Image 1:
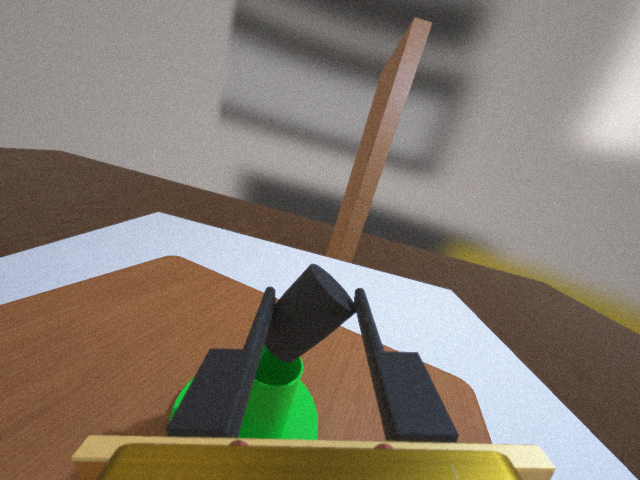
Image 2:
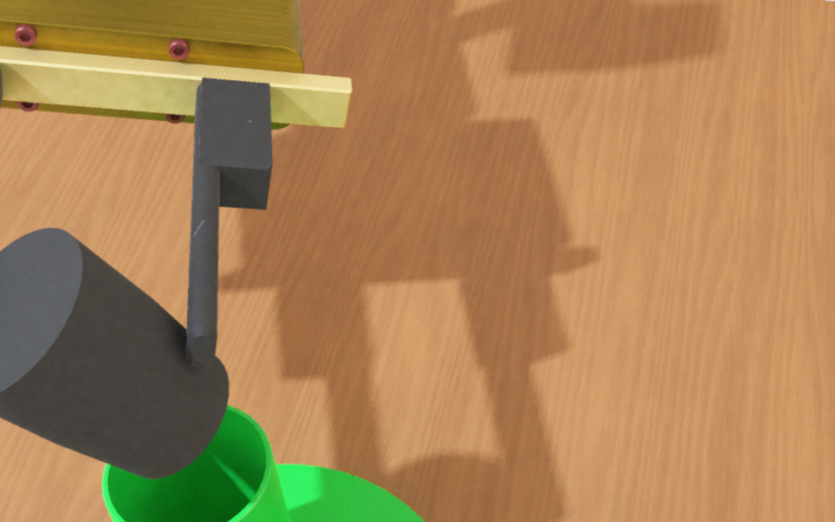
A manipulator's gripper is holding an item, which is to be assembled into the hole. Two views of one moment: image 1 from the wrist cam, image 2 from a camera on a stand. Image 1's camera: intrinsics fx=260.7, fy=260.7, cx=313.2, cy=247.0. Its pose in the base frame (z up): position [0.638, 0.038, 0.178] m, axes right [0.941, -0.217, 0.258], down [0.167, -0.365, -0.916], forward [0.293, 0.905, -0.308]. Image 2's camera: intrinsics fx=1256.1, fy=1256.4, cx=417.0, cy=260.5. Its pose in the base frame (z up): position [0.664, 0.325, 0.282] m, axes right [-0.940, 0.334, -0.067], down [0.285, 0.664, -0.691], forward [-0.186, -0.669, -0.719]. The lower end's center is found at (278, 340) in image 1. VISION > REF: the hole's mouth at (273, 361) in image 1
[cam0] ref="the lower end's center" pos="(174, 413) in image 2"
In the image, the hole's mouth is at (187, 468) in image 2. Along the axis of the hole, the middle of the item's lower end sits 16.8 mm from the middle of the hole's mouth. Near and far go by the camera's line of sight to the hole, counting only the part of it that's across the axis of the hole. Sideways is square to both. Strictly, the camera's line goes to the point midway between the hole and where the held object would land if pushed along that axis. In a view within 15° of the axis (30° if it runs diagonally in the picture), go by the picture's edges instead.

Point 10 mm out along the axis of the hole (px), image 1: (277, 347)
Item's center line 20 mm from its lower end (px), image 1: (302, 316)
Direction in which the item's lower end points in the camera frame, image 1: [-0.69, 0.70, 0.17]
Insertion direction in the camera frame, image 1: [-0.26, 0.92, 0.31]
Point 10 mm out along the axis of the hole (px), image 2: (177, 440)
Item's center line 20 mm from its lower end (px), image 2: (105, 370)
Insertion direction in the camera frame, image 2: [0.07, 0.69, 0.72]
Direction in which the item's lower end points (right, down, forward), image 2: [0.53, 0.49, 0.69]
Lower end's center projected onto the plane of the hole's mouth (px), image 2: (190, 460)
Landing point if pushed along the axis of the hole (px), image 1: (271, 363)
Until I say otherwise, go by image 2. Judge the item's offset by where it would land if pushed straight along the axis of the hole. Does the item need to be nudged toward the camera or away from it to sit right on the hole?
Toward it
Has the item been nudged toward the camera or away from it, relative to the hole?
Away from it
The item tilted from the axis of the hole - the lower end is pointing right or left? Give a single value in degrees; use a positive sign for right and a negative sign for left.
29
